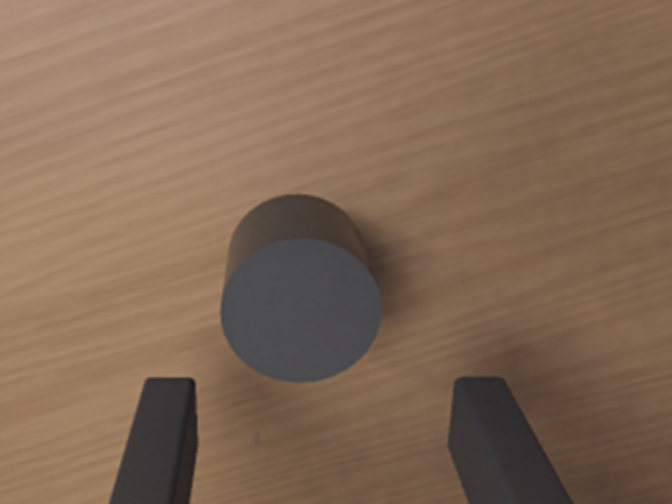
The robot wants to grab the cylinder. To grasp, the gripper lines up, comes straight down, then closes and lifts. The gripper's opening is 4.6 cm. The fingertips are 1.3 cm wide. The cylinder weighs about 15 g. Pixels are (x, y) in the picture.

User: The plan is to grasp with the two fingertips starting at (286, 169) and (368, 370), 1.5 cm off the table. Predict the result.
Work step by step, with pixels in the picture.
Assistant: Way in: clear.
The fingers overlap it by 1.0 cm from their tips.
Width at the pads: 2.8 cm
Once gripped, the pads press on it head-on.
Weight: about 15 g
Center of mass: (298, 283), 0.7 cm horizontally from the middle of where it's gripped
The pads can hold that.
Answer: It's held firmly, and lifts cleanly.
